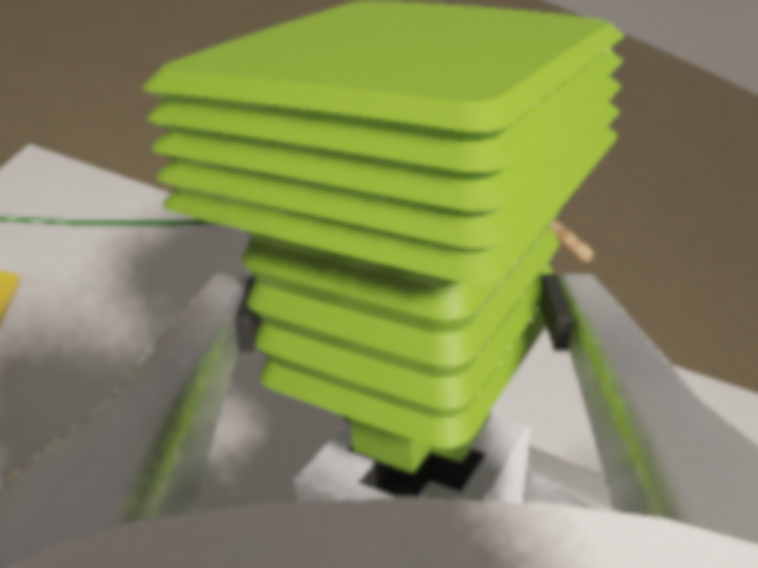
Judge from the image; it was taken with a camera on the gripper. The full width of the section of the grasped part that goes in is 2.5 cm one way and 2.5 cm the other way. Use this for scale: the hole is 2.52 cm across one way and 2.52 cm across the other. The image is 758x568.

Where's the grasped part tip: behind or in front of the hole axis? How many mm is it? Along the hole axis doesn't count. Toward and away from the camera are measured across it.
2.9 mm in front
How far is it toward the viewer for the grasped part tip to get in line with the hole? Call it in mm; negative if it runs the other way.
-2.9
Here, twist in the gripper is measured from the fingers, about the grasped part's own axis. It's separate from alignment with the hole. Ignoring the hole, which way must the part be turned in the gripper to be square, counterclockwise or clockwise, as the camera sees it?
It must be turned counterclockwise in the gripper.
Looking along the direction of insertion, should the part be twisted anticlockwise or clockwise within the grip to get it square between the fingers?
anticlockwise
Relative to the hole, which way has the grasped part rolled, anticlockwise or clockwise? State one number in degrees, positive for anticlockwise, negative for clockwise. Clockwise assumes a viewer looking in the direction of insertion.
0
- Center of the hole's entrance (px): [416, 452]
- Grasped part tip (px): [415, 422]
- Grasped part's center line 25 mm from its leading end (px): [413, 309]
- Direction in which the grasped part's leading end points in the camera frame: [0.03, 0.88, 0.48]
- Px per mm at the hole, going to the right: 5.1
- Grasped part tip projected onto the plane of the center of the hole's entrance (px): [416, 462]
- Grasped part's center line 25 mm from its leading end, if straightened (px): [413, 309]
